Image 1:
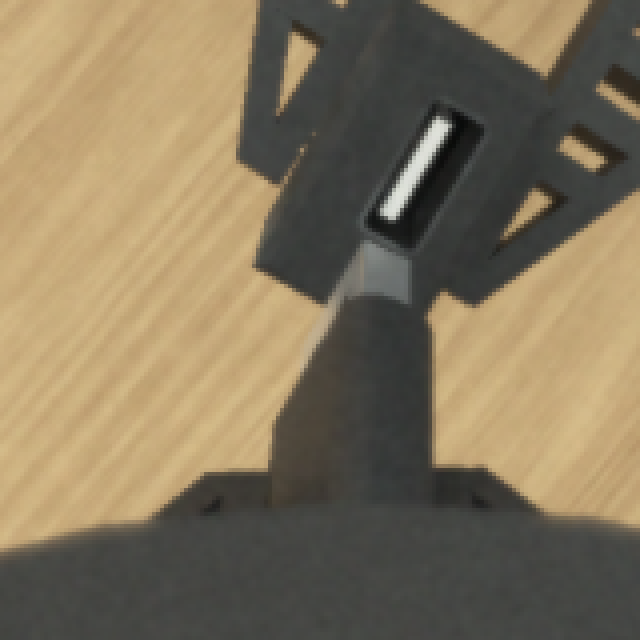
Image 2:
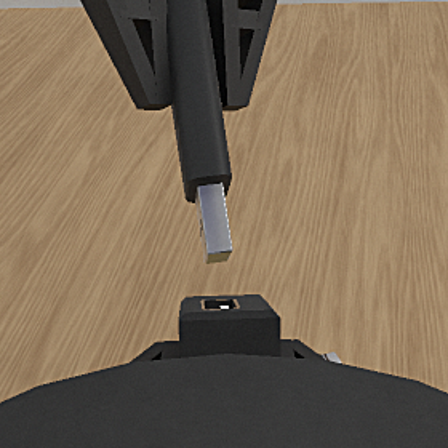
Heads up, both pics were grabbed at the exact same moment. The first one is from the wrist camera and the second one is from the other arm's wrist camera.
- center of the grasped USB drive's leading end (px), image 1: (355,304)
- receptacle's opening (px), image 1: (423,177)
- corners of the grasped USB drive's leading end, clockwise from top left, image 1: (364,238), (411,260), (347,367), (301,347)
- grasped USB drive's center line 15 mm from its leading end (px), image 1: (350,402)
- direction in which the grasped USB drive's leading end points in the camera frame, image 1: [0.04, -0.62, 0.78]
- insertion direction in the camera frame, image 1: [0.05, -0.43, 0.90]
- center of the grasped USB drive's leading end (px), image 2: (218,258)
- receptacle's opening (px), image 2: (219,304)
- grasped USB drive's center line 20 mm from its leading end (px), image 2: (201,147)
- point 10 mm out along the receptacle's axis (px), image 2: (217,243)
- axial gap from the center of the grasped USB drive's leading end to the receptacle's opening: 7 mm
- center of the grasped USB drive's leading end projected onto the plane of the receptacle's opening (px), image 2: (219,297)
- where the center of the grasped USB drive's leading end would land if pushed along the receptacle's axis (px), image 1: (357,280)
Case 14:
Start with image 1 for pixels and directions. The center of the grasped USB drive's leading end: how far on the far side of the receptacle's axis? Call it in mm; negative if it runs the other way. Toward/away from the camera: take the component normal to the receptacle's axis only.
+9
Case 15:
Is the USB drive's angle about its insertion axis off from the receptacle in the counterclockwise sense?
Yes.
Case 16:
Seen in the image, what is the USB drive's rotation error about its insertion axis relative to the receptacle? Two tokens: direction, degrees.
anticlockwise 3
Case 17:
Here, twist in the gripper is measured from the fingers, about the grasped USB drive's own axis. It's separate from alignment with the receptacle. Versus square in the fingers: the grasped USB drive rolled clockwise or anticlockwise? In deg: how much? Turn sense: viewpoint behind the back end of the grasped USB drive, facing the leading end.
clockwise, 27 degrees
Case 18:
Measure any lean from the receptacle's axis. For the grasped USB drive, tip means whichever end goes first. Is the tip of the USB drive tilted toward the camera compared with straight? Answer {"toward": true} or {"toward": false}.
{"toward": true}
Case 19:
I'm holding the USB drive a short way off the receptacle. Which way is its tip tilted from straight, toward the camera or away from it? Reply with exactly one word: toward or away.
toward
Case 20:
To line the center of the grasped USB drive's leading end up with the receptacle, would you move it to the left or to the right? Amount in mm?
right, 5 mm
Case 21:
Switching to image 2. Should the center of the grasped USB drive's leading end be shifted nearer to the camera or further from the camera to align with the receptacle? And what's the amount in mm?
nearer, 11 mm
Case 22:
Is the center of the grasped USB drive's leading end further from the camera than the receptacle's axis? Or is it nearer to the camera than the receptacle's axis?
further
